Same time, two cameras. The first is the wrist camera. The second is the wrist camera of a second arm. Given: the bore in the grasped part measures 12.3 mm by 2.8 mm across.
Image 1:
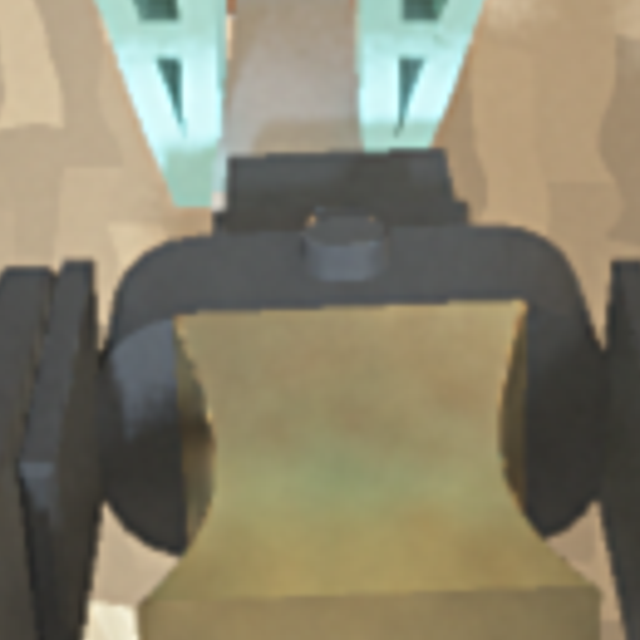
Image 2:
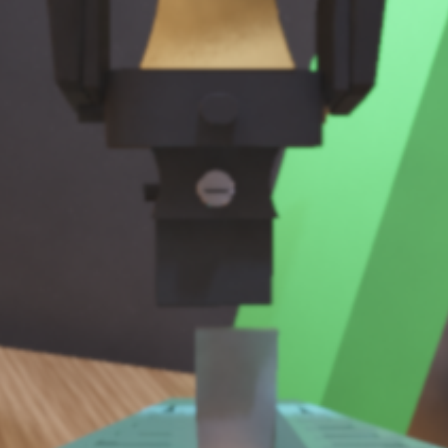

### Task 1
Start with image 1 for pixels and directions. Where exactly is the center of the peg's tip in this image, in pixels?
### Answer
[289, 206]
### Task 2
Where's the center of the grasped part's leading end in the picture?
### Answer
[337, 190]
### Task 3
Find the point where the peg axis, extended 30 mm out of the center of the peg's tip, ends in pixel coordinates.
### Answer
[283, 437]
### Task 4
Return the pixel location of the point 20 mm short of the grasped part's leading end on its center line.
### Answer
[346, 333]
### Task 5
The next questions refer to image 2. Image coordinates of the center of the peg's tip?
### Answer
[236, 328]
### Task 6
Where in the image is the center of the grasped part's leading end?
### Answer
[212, 302]
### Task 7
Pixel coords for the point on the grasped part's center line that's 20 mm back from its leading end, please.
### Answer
[213, 158]
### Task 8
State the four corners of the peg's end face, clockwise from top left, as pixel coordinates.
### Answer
[195, 326], [276, 327], [278, 330], [195, 329]
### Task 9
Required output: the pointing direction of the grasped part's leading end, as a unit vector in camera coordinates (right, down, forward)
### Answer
[0.00, 0.98, 0.19]
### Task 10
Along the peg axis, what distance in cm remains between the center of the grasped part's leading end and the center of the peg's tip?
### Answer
0.4 cm
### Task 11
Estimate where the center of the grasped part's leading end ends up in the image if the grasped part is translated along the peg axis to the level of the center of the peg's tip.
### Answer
[212, 332]
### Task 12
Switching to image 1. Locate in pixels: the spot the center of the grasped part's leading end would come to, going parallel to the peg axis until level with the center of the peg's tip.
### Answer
[336, 164]
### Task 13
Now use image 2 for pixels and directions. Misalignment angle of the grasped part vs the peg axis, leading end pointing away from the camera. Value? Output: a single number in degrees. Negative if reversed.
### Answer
0.3
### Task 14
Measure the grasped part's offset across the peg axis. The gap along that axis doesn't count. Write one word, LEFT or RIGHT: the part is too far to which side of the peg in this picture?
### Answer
LEFT
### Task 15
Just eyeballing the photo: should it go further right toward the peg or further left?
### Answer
It should go further right.
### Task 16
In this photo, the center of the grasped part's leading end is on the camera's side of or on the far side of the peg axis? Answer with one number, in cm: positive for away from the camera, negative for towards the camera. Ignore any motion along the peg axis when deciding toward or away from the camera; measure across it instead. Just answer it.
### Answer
-0.4
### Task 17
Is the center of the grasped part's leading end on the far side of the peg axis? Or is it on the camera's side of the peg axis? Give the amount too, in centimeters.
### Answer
camera's side, 0.4 cm
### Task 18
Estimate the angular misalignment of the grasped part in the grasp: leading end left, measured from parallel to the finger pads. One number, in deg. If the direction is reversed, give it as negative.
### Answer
-0.6
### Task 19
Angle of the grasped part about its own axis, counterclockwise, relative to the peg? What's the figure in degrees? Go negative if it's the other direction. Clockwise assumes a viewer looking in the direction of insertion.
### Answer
2.2
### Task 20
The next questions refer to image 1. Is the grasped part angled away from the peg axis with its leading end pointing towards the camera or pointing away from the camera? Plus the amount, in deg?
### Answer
away, 0.2°
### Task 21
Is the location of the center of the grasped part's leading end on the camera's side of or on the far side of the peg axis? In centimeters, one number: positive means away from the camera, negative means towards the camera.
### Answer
-0.4
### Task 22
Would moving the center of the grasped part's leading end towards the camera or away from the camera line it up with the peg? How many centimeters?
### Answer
away, 0.4 cm
